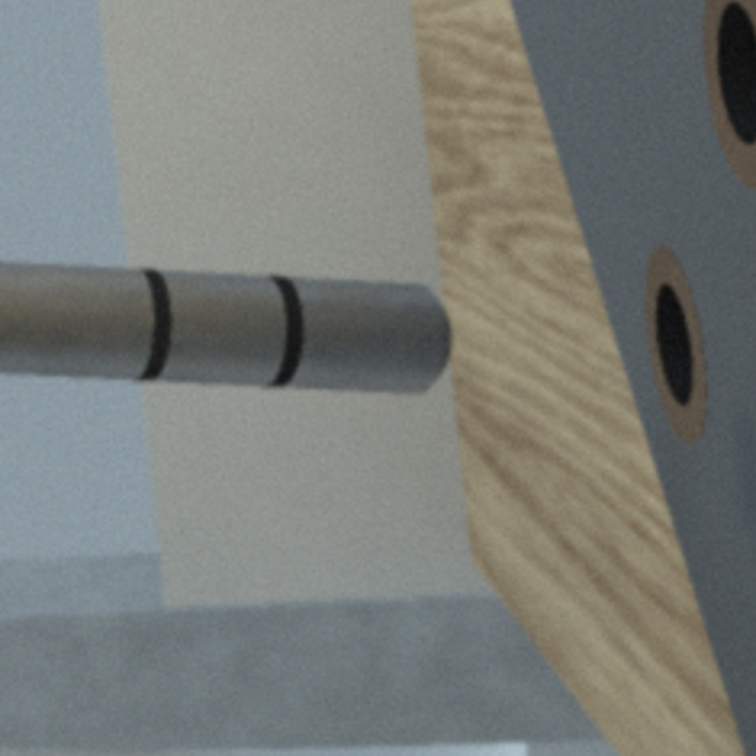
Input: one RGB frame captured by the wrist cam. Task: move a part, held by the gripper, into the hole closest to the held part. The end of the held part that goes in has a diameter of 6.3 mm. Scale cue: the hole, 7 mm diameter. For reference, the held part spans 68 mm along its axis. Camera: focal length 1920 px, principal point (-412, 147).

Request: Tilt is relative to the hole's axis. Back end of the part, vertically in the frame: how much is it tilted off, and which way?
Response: 6.9°, up
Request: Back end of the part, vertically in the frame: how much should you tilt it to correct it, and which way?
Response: 6.9°, down
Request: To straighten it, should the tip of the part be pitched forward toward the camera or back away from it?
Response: The tip should be pitched forward toward the camera.
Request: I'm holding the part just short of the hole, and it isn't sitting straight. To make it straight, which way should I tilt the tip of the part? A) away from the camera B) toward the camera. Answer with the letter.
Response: B
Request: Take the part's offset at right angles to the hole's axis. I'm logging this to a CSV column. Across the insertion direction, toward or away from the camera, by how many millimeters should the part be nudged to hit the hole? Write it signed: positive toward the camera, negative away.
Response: -2.5
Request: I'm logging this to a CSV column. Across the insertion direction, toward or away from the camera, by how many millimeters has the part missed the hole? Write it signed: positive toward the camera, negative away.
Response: 2.5
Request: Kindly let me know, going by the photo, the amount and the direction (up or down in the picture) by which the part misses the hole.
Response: Up, 1.3 mm
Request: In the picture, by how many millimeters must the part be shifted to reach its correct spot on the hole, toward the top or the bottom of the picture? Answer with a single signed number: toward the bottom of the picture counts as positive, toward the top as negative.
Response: +1.3 mm
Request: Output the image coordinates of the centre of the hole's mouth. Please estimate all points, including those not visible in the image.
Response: (674, 344)
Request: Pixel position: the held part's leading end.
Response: (432, 339)
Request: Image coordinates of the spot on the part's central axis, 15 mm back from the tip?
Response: (176, 326)
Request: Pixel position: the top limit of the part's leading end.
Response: (431, 301)
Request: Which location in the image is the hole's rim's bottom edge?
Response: (684, 406)
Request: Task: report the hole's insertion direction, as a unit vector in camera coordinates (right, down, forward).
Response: [0.96, -0.11, -0.26]
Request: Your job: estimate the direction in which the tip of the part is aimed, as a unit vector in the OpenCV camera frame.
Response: [1.00, 0.06, 0.06]
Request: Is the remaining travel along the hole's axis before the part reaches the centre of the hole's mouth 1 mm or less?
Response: No
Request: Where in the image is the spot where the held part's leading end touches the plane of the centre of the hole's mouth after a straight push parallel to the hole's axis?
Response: (683, 320)
